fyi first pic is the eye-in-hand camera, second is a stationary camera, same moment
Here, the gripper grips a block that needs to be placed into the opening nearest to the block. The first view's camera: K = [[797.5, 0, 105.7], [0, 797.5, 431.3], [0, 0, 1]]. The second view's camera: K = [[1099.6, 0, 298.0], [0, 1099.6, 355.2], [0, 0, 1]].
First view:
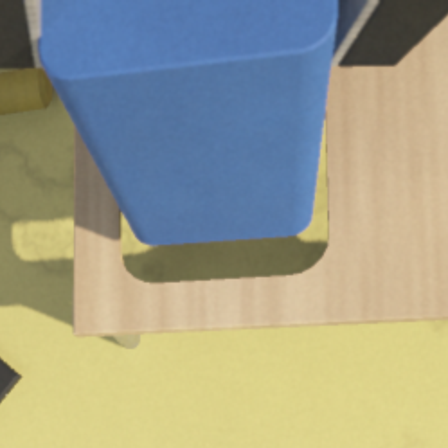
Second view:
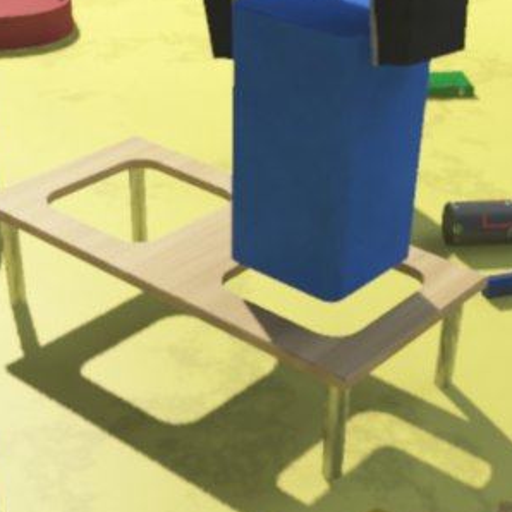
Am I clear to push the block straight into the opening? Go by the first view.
Yes. It's lined up and straight, so guide it straight in.
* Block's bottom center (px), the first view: [219, 154]
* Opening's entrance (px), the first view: [220, 178]
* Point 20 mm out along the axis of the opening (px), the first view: [211, 130]
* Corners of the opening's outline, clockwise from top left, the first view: [118, 90], [324, 67], [330, 273], [118, 285]
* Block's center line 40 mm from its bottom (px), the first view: [198, 29]
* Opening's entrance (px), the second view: [324, 278]
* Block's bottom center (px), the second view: [320, 256]
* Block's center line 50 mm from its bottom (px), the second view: [333, 52]
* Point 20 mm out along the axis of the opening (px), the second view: [328, 205]
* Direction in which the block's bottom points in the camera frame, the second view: [-0.04, 0.82, 0.56]
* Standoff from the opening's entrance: 0.7 cm
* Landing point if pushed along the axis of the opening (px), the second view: [318, 281]
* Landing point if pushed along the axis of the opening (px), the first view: [221, 169]
